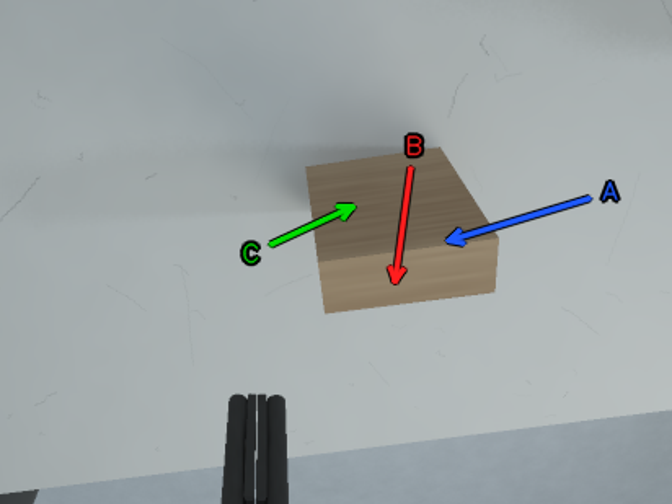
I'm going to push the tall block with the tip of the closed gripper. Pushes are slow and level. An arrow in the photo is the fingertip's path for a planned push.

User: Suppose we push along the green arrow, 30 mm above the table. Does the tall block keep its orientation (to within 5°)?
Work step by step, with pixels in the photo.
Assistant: The push goes from [271, 244] to [352, 206].
In the photo, it goes mostly right.
The center of mass is at [388, 221]. Projected to the push's height, it's at [384, 210].
The push's line passes above the center of mass.
Pushing right, above the center of mass, turns it clockwise.
Answer: No.
